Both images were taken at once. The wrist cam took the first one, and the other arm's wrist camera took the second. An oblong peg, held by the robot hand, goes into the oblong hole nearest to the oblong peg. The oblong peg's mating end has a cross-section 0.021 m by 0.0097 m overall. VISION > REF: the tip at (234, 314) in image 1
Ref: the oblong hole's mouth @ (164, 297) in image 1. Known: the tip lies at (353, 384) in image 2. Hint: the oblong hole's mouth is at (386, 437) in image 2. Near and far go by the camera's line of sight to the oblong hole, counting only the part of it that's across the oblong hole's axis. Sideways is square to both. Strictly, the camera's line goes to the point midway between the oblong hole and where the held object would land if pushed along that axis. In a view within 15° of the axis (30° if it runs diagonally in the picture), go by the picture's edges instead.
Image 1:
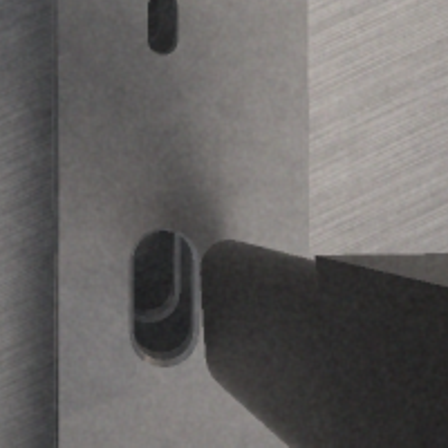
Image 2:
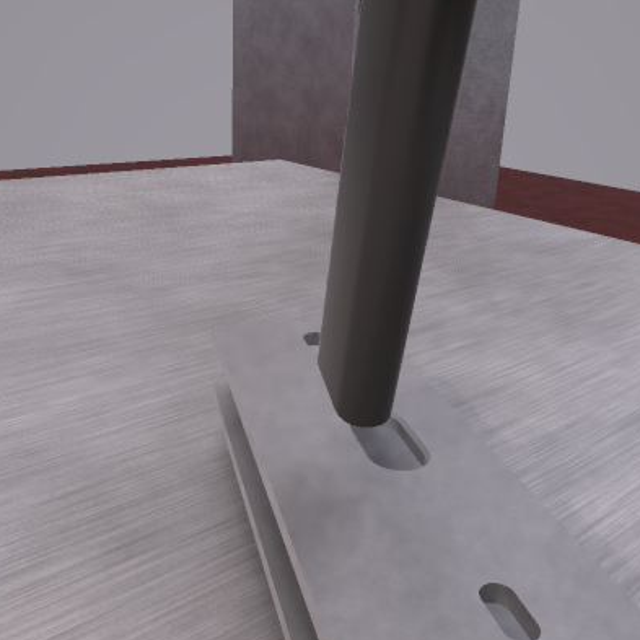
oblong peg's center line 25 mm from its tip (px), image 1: (289, 344)
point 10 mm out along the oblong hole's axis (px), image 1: (175, 325)
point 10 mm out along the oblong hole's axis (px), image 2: (390, 388)
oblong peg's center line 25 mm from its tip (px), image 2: (373, 261)
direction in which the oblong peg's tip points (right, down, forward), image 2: [-0.10, 0.82, 0.57]
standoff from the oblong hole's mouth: 12.9 mm
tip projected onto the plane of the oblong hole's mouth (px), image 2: (348, 449)
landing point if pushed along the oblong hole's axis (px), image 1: (214, 279)
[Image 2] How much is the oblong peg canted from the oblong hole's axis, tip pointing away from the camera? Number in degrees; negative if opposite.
+16
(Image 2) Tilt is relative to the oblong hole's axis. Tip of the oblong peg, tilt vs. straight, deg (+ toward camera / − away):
-16°
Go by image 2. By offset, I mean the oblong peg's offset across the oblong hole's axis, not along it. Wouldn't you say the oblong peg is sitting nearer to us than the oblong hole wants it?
Yes
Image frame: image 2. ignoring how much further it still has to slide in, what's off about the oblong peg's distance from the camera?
it's too close
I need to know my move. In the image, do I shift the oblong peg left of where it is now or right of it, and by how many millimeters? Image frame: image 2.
Right of it, 6.6 mm
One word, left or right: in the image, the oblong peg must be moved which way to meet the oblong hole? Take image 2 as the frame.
right
